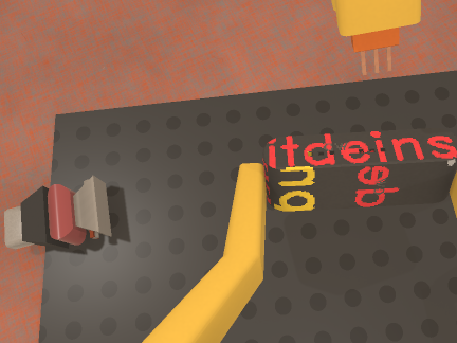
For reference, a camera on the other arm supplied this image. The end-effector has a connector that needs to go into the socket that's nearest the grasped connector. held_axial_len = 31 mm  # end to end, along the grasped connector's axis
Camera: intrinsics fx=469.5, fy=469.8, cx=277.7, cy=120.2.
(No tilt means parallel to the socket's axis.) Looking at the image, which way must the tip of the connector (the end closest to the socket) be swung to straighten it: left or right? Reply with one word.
left
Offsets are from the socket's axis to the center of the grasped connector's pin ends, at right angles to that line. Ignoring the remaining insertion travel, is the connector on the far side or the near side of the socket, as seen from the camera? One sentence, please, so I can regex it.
It is on the far side.
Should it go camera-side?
Yes.
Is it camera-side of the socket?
No.
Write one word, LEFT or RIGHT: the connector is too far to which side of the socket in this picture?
LEFT
